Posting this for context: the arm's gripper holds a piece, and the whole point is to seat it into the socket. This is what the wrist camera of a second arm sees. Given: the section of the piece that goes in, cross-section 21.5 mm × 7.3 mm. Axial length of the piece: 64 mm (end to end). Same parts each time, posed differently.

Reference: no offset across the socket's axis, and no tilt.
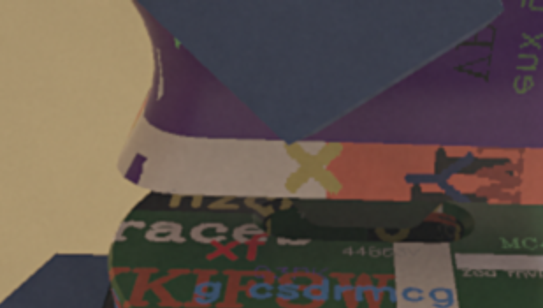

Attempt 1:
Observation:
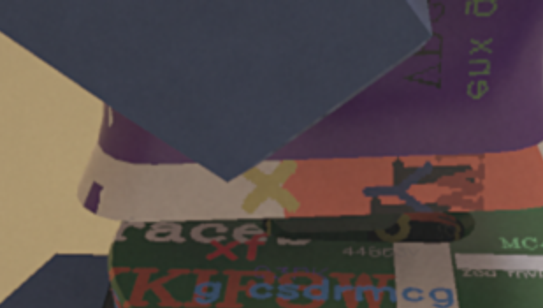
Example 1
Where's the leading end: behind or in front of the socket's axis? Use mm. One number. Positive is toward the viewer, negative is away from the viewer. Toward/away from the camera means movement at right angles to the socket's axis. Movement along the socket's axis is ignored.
1.6
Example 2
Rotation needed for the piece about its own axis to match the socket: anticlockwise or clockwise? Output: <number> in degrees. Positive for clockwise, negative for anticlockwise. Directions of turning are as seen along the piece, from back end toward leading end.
0.0
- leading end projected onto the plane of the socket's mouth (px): (337,225)
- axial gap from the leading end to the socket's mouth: 0.6 mm

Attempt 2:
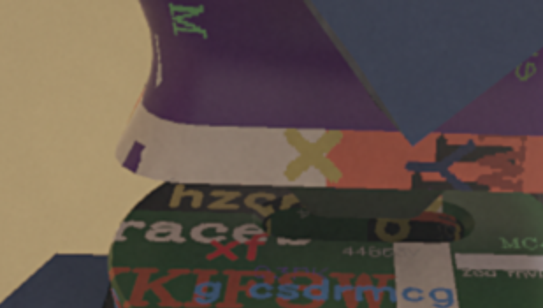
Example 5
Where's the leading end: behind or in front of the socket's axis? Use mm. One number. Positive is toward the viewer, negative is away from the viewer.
0.0
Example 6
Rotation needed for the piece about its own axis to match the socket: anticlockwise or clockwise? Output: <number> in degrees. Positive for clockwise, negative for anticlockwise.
0.0
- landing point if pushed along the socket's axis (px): (364,218)
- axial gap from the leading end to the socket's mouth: 1.2 mm

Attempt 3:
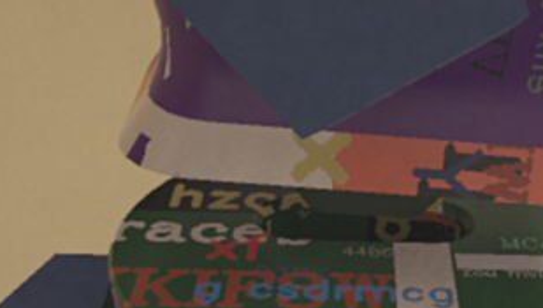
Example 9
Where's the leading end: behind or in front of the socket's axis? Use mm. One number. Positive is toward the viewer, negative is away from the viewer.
0.0
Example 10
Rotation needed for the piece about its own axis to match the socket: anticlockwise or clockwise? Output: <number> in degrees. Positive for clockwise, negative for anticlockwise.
0.0
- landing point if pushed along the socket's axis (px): (364,218)
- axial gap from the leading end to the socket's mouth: 1.6 mm

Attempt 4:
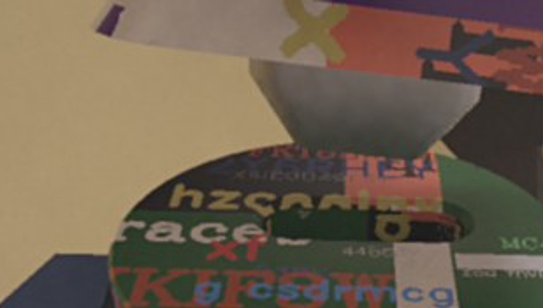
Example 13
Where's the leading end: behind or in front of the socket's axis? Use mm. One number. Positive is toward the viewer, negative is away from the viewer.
3.3
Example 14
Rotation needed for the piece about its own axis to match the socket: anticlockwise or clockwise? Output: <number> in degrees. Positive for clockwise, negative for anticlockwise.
0.0
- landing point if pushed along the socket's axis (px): (355,234)
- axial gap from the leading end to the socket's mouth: 9.3 mm

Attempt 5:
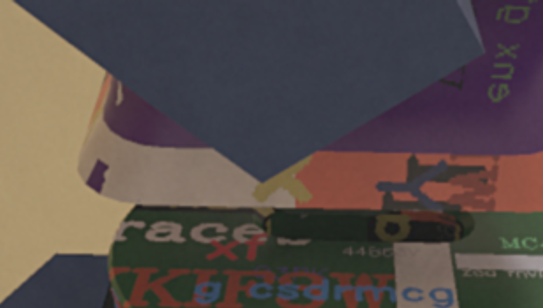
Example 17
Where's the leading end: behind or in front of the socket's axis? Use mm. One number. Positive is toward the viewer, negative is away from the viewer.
1.0
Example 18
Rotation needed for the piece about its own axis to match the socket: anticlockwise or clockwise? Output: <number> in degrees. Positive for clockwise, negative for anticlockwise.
1.7
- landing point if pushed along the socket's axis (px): (335,222)
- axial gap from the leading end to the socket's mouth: 2.4 mm

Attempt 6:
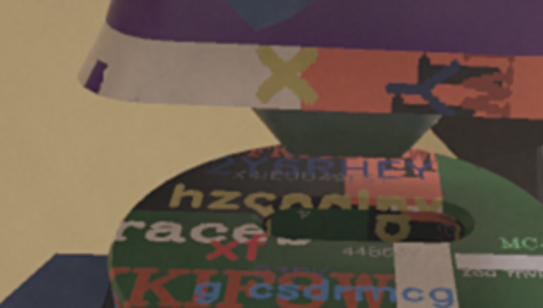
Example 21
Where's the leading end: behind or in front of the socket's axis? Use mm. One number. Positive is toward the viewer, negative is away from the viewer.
0.1
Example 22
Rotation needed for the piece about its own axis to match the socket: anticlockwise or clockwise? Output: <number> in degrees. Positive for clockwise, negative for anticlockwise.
0.0
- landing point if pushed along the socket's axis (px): (344,218)
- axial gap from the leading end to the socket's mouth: 7.9 mm

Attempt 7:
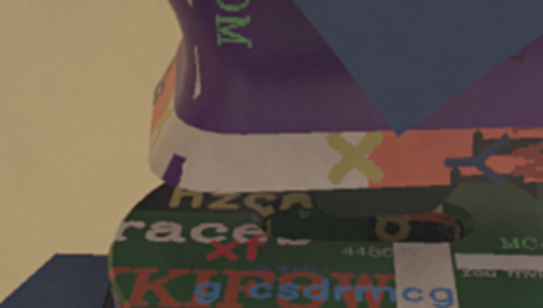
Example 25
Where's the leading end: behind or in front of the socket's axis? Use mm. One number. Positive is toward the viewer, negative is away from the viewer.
-1.8
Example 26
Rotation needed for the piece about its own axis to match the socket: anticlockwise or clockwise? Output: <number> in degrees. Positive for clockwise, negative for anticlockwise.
7.8
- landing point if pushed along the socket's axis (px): (379,211)
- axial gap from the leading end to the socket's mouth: 0.6 mm
